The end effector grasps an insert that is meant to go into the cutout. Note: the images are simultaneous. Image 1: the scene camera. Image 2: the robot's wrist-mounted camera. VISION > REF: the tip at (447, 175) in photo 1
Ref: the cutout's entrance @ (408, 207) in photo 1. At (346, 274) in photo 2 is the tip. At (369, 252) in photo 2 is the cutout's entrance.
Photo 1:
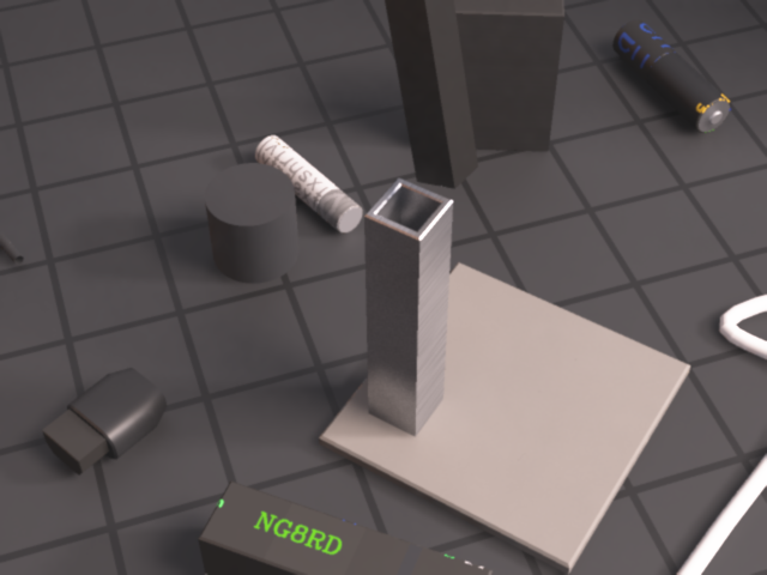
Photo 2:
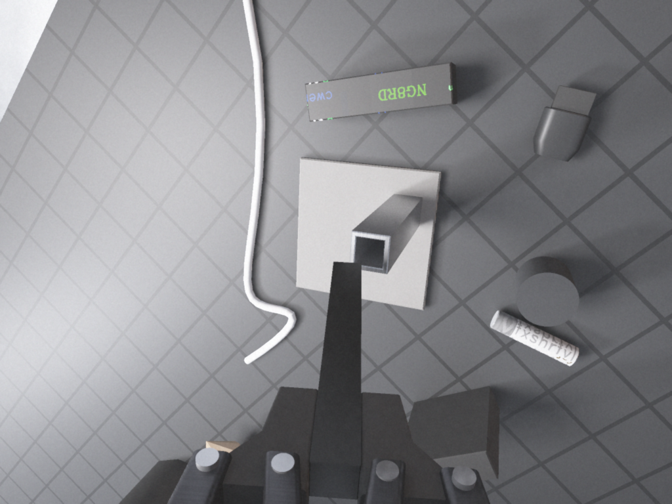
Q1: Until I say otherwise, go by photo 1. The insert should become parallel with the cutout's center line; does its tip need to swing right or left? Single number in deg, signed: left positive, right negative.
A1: 10.0
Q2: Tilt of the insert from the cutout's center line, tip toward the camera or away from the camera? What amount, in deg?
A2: Toward, 14.5°
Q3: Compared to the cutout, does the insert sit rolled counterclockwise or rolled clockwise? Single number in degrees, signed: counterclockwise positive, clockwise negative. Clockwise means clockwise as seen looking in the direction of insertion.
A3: -0.8
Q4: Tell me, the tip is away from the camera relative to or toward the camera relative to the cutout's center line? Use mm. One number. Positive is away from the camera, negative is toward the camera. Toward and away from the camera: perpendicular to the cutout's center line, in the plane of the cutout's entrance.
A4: 3.3
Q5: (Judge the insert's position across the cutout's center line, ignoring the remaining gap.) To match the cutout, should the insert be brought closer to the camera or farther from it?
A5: Closer
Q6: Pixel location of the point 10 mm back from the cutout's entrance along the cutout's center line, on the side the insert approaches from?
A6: (409, 176)
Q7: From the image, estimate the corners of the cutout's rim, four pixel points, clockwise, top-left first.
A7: (400, 184), (441, 201), (417, 231), (375, 212)
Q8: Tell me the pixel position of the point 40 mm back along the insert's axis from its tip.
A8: (421, 15)
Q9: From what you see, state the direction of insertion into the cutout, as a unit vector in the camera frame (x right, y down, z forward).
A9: [0.00, 0.66, 0.75]
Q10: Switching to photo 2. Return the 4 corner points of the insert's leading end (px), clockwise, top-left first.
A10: (333, 261), (361, 262), (359, 287), (332, 285)
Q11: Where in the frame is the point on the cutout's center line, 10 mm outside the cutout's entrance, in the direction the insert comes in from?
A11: (362, 260)
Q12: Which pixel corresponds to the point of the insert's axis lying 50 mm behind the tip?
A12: (341, 358)
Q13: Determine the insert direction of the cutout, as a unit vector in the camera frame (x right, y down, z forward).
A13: [0.31, -0.29, 0.90]
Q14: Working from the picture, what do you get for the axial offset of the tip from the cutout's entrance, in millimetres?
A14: 7.8 mm
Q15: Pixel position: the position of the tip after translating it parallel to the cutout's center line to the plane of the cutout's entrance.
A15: (352, 267)
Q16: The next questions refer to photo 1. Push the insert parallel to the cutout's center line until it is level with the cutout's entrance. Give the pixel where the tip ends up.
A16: (446, 198)
